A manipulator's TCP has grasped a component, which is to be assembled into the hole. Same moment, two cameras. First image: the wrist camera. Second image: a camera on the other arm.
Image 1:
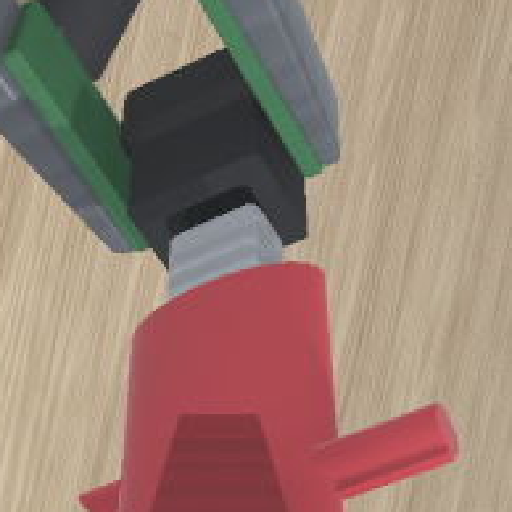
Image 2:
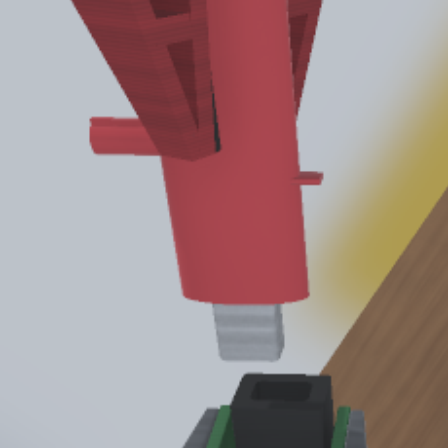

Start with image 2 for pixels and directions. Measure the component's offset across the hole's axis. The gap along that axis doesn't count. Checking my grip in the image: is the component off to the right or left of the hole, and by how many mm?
Left, 4.3 mm
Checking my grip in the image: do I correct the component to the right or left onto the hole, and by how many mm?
Right, 4.3 mm
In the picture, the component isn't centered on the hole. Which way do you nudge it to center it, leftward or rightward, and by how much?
Rightward, 4.3 mm
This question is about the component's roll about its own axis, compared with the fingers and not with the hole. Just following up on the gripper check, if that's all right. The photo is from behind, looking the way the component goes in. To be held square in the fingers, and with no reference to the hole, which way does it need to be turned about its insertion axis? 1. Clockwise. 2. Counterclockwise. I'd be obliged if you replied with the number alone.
1
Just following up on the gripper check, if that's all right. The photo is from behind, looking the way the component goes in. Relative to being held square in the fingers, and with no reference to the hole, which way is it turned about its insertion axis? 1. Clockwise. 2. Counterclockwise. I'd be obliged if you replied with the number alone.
2
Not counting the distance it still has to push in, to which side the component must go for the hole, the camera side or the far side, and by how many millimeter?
To the far side, 3.4 mm.
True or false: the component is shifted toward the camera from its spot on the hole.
True
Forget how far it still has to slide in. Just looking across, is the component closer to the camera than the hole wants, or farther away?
closer
